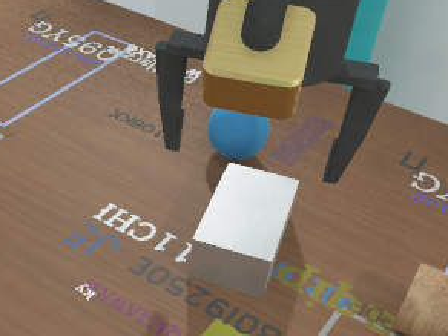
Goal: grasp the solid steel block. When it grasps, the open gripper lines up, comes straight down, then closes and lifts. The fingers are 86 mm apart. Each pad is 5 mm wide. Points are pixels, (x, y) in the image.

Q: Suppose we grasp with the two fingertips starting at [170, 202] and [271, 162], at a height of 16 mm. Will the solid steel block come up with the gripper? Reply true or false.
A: false
